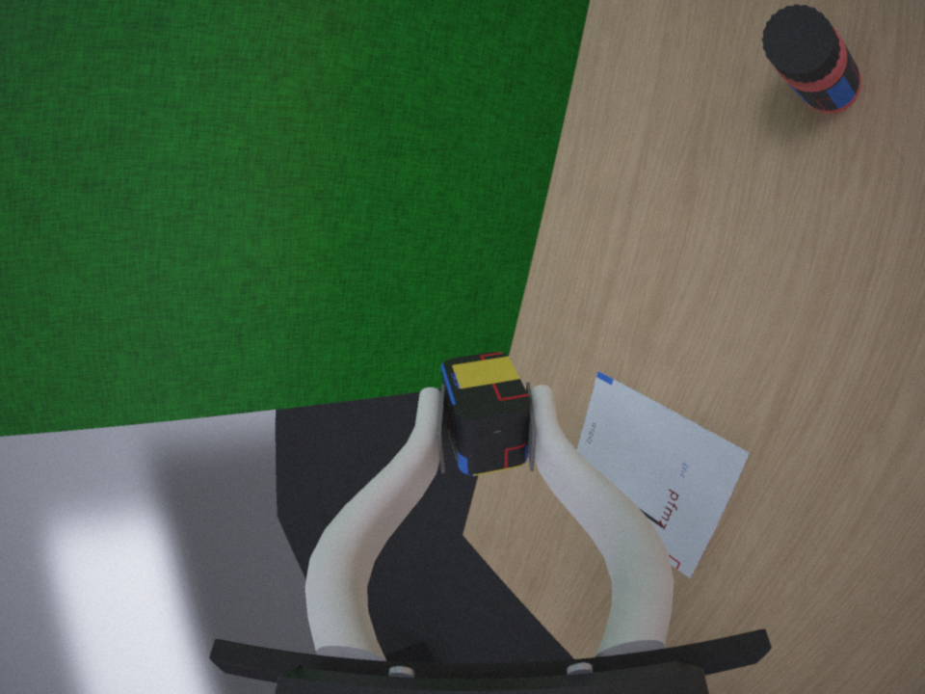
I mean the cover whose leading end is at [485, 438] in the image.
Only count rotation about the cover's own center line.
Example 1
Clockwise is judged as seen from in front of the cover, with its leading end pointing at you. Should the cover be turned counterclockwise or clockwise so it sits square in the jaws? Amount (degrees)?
Counterclockwise, 13°
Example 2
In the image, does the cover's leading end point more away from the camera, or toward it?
Away
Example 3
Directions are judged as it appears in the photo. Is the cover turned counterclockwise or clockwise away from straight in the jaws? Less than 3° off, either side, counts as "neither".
Counterclockwise
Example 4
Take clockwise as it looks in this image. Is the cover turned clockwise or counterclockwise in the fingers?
Counterclockwise
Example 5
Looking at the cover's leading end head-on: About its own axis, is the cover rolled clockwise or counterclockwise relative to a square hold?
Clockwise
